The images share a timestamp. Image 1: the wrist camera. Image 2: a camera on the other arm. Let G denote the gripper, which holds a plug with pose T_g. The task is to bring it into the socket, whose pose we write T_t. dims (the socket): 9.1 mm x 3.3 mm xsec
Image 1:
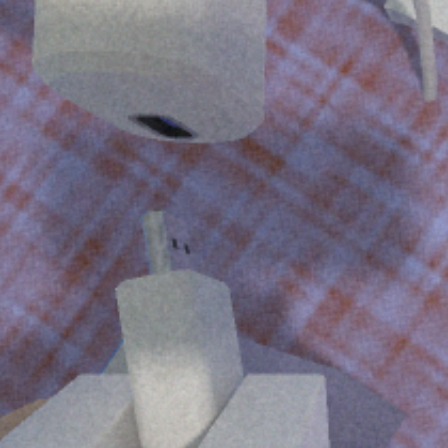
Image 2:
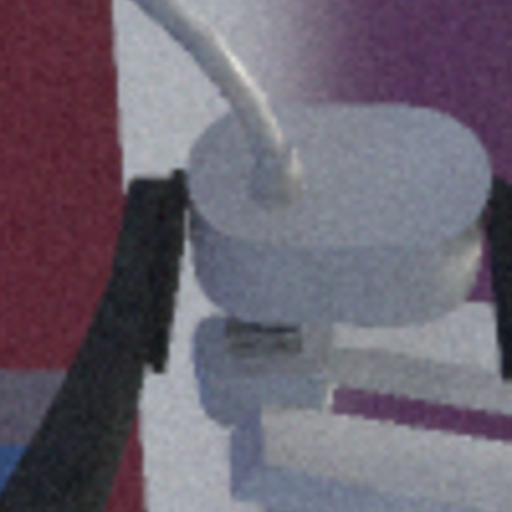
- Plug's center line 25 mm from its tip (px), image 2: [266, 392]
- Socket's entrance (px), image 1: [165, 126]
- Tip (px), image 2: [262, 325]
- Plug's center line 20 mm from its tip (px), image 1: [195, 410]
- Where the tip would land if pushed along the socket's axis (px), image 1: [166, 130]
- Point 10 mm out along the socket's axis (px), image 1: [161, 223]
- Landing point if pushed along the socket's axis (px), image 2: [261, 280]
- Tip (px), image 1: [163, 217]
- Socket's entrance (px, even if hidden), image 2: [276, 276]
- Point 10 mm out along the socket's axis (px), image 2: [276, 326]

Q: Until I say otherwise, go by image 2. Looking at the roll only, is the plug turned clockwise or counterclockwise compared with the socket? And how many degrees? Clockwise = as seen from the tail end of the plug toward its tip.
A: Clockwise, 3°

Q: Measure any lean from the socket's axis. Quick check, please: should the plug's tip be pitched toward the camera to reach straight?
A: No

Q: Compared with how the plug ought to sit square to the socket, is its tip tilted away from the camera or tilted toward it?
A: Toward it
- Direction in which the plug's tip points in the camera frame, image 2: [0.01, -0.39, -0.92]

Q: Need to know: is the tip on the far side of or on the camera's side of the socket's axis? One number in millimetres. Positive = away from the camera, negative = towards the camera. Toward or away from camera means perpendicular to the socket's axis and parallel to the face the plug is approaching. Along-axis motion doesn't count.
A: 0

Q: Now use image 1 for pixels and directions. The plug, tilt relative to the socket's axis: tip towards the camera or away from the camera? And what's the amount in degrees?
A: Away, 5°

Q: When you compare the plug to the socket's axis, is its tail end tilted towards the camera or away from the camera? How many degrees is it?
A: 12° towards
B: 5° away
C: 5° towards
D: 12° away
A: C
